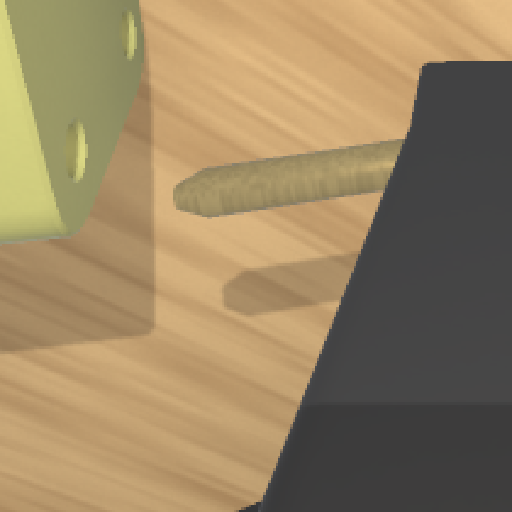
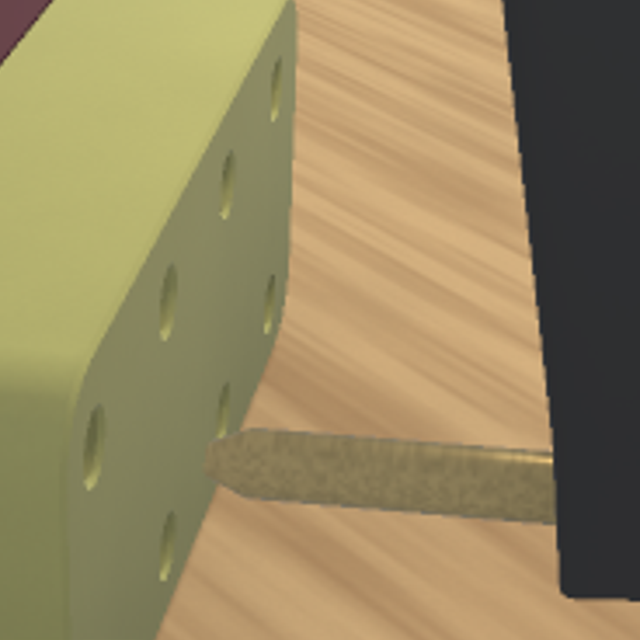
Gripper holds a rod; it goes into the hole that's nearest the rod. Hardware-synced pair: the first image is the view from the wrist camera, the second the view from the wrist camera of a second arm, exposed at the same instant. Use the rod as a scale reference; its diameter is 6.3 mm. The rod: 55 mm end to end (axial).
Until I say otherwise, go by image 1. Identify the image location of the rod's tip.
(176, 197)
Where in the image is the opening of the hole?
(76, 150)
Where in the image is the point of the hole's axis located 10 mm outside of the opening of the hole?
(159, 142)
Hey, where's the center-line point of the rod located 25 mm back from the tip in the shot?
(375, 167)
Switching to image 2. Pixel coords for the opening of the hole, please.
(94, 446)
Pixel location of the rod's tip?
(206, 459)
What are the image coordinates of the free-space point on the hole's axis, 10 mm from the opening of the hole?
(200, 459)
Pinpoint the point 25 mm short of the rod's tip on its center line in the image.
(495, 483)
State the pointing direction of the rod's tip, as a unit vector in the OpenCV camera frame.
[-0.98, -0.09, 0.18]
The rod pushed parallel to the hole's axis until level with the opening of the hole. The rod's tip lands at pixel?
(77, 444)
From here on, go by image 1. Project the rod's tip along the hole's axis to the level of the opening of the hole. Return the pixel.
(77, 207)
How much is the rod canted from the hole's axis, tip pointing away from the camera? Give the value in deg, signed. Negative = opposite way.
2.3
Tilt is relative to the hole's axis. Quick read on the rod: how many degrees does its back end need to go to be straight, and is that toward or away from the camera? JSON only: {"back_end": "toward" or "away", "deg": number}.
{"back_end": "away", "deg": 2.3}
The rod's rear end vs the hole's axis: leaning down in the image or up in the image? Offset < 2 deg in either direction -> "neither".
Up
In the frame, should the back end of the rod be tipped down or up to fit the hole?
down
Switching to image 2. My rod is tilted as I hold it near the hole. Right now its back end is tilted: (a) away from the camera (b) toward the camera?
a
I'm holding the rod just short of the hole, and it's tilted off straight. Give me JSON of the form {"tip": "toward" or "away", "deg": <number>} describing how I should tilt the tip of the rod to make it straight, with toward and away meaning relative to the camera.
{"tip": "away", "deg": 3.1}
